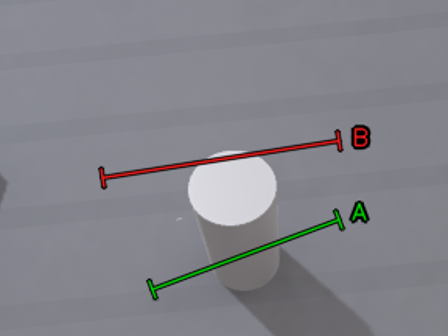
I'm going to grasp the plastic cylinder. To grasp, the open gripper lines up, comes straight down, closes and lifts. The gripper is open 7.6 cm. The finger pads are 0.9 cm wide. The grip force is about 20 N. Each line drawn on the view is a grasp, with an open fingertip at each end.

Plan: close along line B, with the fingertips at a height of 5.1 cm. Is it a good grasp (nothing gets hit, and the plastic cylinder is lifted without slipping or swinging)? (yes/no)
no
